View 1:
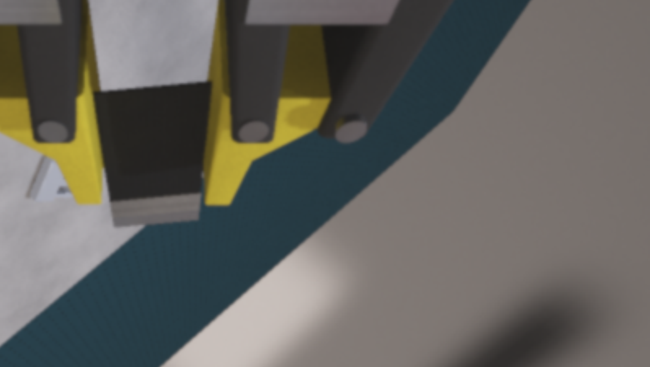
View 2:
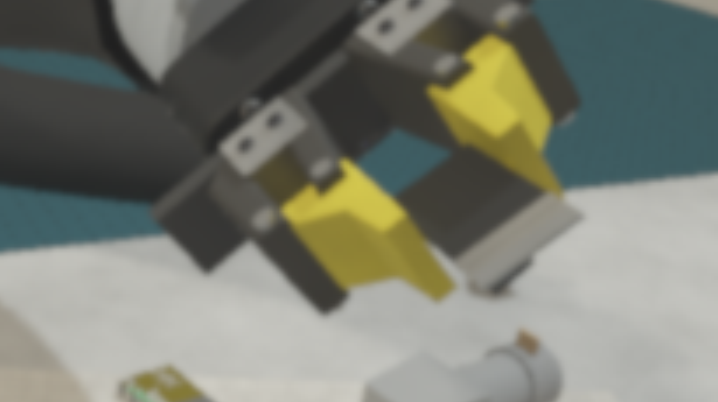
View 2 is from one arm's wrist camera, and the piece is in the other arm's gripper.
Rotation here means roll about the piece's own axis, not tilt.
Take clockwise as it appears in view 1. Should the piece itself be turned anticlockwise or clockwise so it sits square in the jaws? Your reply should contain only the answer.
clockwise
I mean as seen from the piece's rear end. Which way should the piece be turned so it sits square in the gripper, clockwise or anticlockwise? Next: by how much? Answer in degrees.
clockwise, 6 deg
